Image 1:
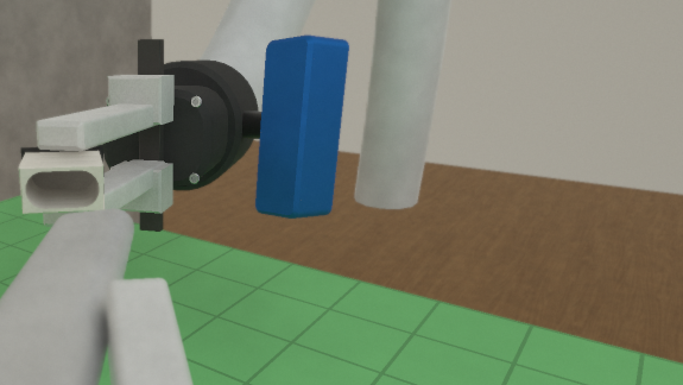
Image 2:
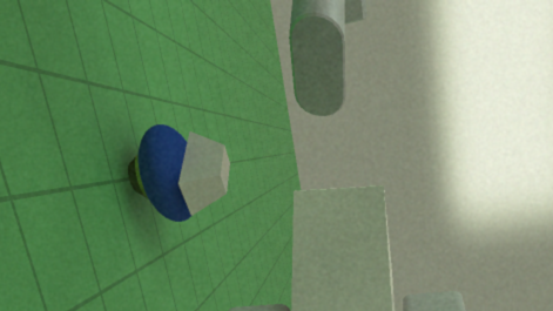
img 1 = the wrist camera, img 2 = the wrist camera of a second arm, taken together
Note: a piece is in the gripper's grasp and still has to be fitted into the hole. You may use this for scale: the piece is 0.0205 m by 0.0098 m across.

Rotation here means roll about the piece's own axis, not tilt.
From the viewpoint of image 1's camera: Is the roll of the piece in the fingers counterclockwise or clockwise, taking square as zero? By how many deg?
6° counterclockwise
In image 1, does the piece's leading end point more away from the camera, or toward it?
away
